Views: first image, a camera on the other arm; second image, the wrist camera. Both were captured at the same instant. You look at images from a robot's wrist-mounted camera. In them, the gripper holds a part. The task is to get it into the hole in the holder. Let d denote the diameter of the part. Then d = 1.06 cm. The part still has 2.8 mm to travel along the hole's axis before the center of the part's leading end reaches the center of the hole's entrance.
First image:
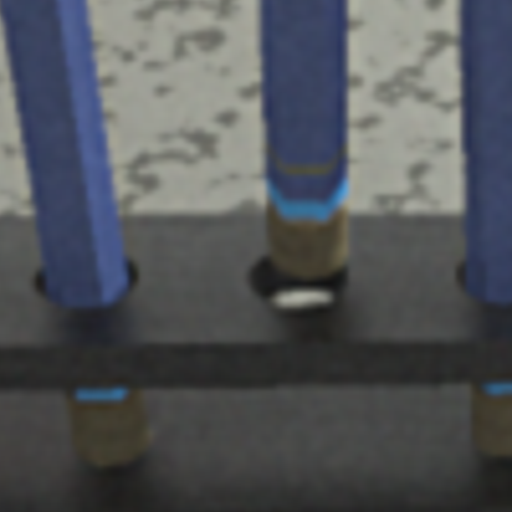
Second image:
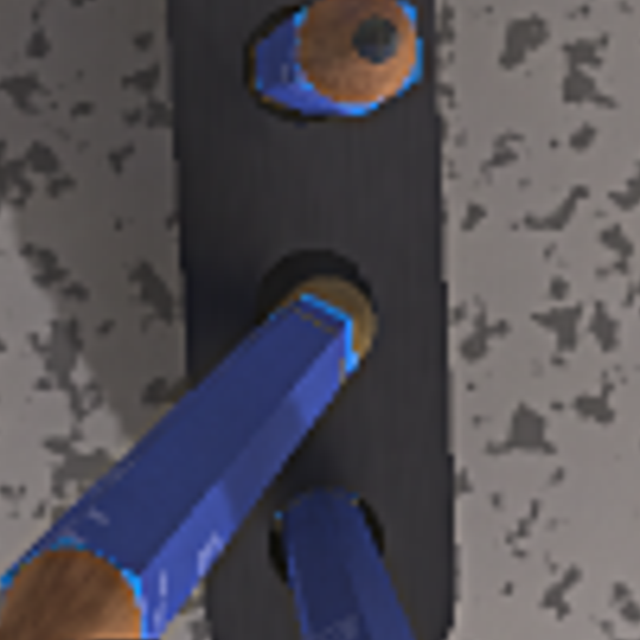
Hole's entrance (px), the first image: (298,276)
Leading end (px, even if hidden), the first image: (308,253)
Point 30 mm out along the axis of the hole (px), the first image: (281,83)
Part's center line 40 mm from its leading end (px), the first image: (303,36)
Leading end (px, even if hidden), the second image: (329,322)
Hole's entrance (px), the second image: (314,307)
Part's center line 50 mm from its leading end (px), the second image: (236,427)
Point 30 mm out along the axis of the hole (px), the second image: (333,339)
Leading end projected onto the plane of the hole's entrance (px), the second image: (327,319)
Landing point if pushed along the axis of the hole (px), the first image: (309,270)
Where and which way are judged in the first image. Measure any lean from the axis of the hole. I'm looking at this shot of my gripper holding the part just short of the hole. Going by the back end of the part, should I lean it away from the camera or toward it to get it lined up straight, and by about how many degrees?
Away from the camera, 14°
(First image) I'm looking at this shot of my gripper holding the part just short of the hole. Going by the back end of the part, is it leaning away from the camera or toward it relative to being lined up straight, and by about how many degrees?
Toward the camera, 14°
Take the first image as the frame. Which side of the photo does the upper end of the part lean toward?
The right.
